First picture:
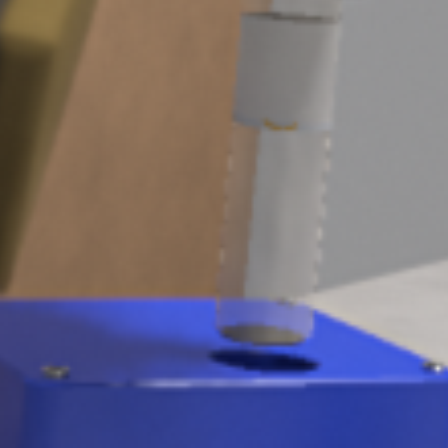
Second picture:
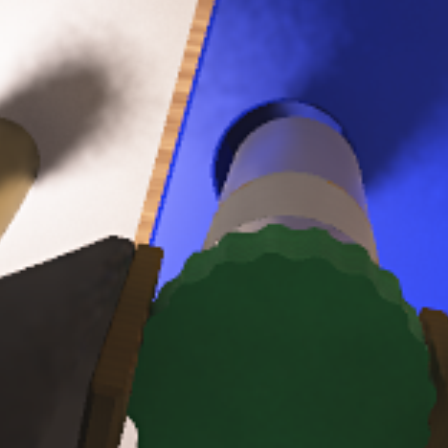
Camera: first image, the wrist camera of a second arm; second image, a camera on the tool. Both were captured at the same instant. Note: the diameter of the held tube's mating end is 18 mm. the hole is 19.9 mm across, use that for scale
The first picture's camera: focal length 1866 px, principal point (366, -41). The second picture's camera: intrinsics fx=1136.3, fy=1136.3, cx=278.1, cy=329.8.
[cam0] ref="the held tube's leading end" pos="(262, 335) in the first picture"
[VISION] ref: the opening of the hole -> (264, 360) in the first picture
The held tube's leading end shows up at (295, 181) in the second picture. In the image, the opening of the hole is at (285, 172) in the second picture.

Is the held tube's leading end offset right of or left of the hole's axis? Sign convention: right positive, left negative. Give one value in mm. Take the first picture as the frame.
-0.7
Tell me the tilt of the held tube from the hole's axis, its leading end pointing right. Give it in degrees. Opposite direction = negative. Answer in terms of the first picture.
0
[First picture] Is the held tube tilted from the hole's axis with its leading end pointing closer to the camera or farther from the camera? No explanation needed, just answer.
farther
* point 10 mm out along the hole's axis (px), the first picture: (269, 305)
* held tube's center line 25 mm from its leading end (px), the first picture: (274, 199)
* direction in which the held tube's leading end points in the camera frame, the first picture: [-0.09, 1.00, 0.04]
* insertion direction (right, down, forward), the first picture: [-0.09, 1.00, -0.02]
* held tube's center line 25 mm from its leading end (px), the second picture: (292, 224)
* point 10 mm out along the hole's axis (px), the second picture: (286, 190)
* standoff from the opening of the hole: 4.3 mm
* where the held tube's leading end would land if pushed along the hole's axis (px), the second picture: (294, 173)
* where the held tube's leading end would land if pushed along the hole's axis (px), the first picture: (260, 358)
